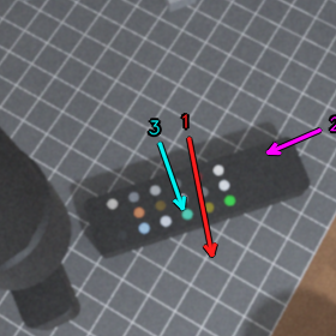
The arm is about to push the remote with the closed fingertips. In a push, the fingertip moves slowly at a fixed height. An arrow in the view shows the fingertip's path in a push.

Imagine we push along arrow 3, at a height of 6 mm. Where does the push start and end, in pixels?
From (159, 143) to (182, 208)

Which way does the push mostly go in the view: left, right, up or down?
down

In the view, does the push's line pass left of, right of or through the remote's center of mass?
Left of it

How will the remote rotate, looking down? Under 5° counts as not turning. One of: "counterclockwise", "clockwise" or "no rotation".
counterclockwise
